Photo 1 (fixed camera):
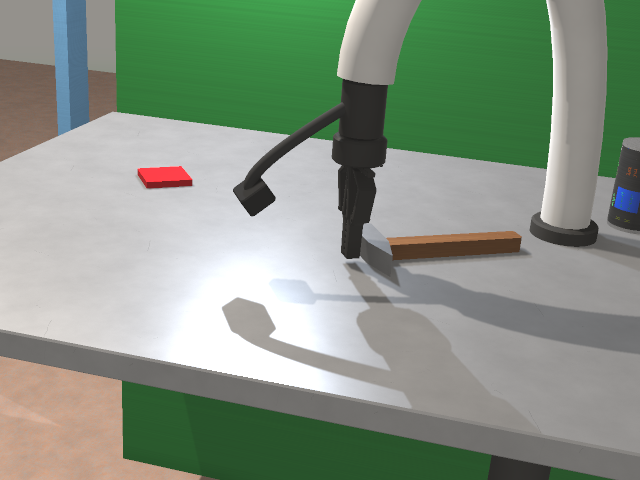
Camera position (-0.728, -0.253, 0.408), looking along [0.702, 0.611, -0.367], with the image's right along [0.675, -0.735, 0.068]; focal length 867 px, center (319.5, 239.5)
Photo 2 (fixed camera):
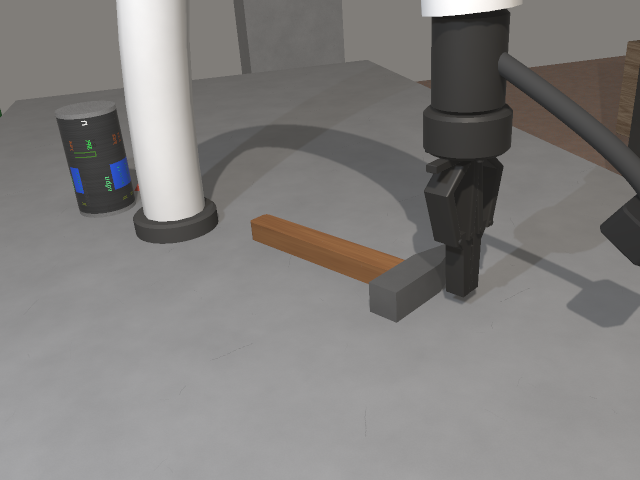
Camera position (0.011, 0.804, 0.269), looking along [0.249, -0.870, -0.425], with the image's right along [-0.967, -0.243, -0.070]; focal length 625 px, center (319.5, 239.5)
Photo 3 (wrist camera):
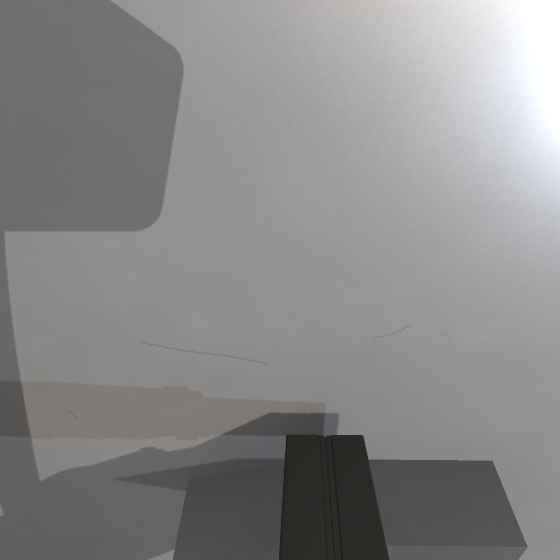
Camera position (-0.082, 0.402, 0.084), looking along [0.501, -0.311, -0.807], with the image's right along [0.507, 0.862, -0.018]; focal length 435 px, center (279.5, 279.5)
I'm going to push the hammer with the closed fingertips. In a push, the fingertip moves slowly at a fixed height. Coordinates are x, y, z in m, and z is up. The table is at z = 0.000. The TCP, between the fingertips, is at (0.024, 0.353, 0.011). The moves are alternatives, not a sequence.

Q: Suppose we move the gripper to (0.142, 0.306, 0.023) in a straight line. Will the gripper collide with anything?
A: Yes.

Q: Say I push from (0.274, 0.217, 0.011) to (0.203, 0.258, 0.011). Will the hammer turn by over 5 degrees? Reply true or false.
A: false

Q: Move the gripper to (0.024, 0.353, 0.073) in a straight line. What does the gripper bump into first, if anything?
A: Nothing

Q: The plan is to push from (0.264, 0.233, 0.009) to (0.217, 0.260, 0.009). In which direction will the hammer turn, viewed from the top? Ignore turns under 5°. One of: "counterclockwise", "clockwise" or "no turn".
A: no turn

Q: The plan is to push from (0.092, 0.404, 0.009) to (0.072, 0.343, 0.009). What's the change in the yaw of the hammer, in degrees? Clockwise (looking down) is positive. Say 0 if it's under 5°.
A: 0

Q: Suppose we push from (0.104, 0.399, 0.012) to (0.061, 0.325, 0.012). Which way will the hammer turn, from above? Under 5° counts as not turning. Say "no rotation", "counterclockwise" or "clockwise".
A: no rotation

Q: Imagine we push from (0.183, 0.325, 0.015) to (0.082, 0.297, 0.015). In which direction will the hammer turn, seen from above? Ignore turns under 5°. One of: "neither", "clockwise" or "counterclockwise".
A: clockwise

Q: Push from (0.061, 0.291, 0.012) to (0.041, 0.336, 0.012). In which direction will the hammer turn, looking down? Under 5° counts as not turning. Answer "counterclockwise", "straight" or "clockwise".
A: clockwise

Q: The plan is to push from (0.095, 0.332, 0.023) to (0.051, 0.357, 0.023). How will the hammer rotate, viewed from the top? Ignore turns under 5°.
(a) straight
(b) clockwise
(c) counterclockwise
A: a

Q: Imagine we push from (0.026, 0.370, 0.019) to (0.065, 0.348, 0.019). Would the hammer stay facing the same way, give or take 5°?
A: Yes.

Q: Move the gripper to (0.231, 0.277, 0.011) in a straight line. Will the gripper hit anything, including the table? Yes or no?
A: Yes
